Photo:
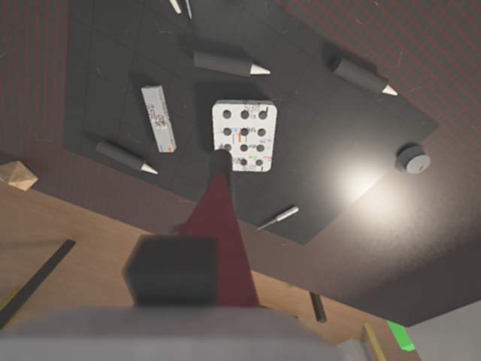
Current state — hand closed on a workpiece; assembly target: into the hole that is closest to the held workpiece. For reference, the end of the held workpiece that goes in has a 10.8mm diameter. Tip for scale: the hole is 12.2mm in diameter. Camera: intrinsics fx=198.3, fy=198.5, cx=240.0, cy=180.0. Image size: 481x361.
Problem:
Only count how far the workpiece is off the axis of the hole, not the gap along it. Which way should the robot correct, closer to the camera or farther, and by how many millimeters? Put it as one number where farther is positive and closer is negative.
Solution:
-3 mm
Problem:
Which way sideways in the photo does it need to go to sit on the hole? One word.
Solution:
left
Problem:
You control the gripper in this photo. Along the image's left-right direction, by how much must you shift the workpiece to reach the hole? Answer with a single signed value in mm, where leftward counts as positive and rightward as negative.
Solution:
+3 mm
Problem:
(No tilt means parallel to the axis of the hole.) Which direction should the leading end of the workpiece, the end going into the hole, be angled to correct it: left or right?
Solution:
right
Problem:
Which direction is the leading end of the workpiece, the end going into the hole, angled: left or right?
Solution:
left
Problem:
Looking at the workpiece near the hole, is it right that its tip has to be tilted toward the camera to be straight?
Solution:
No
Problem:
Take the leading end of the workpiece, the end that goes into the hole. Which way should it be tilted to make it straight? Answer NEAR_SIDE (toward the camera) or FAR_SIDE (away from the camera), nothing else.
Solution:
FAR_SIDE
